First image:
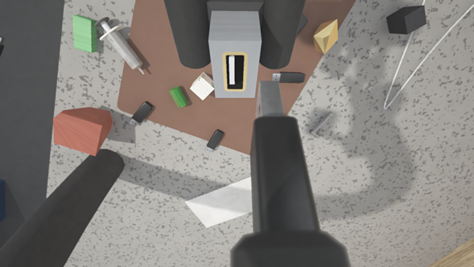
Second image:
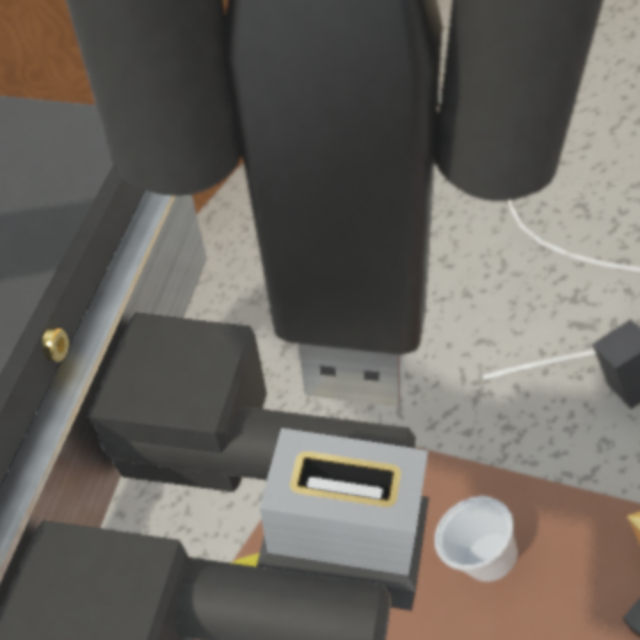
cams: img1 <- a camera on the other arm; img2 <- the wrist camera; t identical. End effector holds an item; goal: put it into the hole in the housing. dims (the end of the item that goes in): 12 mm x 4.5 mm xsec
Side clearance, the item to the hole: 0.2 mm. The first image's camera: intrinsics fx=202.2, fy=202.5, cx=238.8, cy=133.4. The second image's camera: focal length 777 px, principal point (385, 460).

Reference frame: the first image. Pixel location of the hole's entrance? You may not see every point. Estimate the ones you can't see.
(235, 73)
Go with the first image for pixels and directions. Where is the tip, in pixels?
(266, 98)
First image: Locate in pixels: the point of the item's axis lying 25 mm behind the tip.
(277, 197)
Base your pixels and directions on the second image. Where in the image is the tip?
(354, 388)
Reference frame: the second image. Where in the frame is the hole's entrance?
(345, 478)
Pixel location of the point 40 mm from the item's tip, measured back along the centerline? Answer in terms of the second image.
(337, 91)
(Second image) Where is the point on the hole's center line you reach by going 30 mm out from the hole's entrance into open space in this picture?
(347, 322)
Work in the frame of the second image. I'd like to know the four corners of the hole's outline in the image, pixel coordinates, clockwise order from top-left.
(303, 456), (395, 470), (389, 501), (295, 487)
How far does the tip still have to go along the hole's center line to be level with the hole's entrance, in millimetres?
9 mm
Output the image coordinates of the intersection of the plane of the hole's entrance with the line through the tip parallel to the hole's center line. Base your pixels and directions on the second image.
(353, 429)
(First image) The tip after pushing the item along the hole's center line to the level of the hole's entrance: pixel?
(263, 72)
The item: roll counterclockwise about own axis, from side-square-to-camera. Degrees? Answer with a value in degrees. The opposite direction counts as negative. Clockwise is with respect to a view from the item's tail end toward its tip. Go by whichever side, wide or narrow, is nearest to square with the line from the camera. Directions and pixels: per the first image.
-11
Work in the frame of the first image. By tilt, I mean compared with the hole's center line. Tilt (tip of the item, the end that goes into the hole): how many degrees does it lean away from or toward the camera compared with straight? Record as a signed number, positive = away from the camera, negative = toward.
3°
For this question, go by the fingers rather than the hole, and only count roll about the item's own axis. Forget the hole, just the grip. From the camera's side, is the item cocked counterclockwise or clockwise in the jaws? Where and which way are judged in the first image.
clockwise
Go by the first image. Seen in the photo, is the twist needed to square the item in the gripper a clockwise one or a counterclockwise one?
It's a counterclockwise twist.
